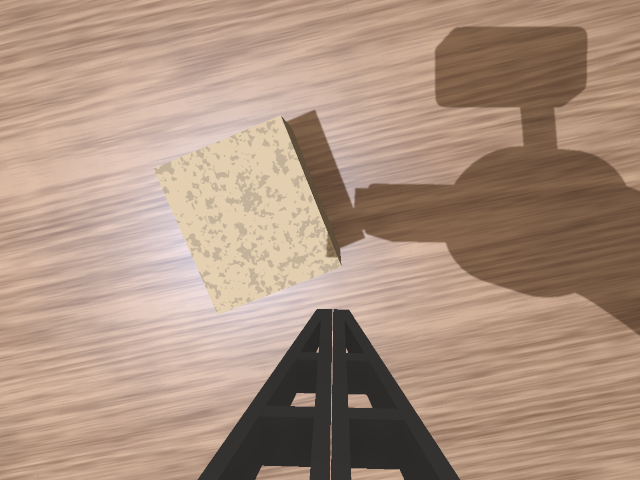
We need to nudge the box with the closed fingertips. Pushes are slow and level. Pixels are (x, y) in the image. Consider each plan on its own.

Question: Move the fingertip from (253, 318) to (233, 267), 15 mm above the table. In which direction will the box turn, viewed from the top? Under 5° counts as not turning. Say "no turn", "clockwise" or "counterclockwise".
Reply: clockwise

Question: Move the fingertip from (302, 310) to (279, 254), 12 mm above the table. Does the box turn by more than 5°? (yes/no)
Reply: no

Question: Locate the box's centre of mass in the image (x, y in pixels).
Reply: (258, 213)

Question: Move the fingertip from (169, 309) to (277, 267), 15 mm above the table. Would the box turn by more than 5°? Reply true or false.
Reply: true

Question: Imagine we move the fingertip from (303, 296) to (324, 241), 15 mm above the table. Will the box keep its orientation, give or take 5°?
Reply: No.

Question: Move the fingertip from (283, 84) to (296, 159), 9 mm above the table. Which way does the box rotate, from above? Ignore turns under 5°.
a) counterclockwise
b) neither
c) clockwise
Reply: c

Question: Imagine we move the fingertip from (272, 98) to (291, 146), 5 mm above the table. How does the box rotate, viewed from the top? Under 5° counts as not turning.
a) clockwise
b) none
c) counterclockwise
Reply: a

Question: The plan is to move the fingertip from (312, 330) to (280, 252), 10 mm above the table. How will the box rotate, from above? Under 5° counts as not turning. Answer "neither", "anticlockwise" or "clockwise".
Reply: neither

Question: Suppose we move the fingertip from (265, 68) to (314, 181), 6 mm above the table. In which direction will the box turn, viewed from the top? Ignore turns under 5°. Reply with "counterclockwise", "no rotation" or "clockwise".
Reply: clockwise

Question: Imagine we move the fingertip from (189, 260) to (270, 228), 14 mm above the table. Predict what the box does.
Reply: It slides, and turns counterclockwise by about 35° (seen from above).

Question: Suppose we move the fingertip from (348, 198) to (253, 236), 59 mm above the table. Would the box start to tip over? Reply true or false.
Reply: false
